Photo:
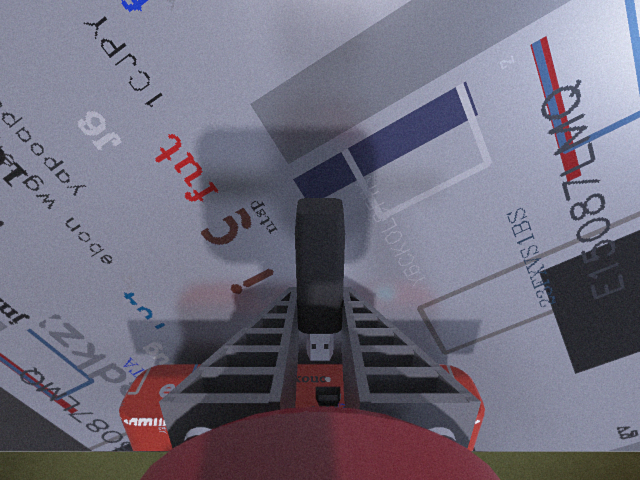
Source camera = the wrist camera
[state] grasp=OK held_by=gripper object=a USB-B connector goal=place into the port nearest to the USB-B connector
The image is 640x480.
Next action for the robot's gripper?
Move the USB-B connector 2.7 mm to the right. Then push it straight in.
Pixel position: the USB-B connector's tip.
(319, 352)
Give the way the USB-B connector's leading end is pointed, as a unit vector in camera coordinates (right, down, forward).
[0.00, 0.89, 0.45]
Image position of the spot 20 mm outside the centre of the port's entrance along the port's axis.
(328, 351)
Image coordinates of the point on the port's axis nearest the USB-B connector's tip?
(328, 351)
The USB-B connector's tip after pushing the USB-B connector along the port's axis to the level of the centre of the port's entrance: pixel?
(319, 396)
